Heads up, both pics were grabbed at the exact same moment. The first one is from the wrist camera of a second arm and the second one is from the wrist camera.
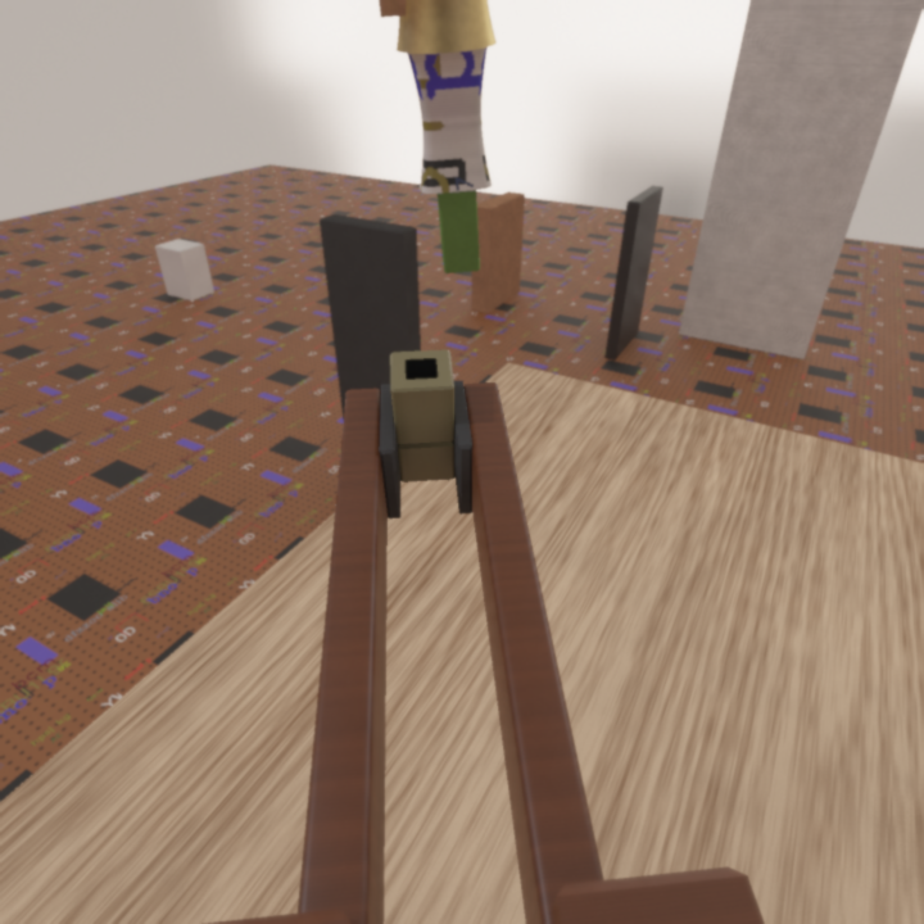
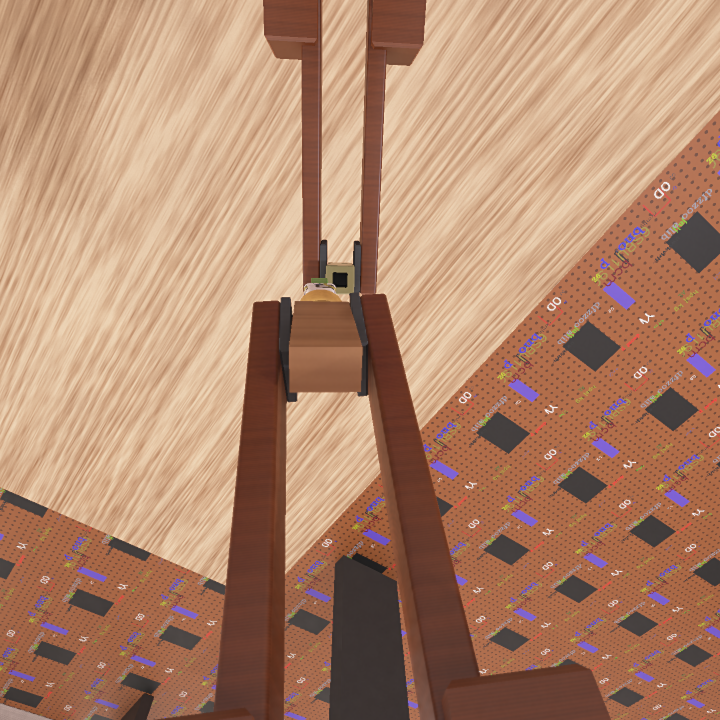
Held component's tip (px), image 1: (461, 265)
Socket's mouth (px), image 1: (421, 368)
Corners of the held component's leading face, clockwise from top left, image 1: (442, 259), (477, 256), (480, 271), (444, 274)
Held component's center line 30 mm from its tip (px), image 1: (444, 13)
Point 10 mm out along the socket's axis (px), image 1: (418, 317)
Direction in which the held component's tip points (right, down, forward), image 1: [0.05, 0.75, 0.66]
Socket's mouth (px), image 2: (340, 280)
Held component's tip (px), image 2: (319, 285)
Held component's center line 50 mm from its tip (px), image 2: (322, 333)
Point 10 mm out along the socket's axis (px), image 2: (340, 282)
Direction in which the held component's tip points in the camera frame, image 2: [-0.11, -0.36, 0.93]
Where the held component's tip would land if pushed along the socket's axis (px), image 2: (321, 281)
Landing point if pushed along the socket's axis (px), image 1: (461, 364)
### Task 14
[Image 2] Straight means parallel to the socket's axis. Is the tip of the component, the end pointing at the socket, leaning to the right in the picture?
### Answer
No
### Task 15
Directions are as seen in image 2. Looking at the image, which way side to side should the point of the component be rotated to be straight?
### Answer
Right
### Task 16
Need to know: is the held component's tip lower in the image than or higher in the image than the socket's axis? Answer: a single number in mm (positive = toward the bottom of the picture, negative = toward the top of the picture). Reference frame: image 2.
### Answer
+0.3
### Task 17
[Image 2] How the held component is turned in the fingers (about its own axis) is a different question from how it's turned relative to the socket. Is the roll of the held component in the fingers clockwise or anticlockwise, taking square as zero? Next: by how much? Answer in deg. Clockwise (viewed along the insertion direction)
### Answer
Clockwise, 5°
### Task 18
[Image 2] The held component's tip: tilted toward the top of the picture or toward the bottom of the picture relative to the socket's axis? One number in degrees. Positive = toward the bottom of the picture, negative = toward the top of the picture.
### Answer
-7
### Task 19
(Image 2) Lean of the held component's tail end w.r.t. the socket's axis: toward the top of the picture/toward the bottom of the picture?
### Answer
Down
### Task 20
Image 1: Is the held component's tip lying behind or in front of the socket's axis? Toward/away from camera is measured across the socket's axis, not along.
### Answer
Behind
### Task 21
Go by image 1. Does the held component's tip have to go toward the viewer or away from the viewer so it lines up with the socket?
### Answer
Toward
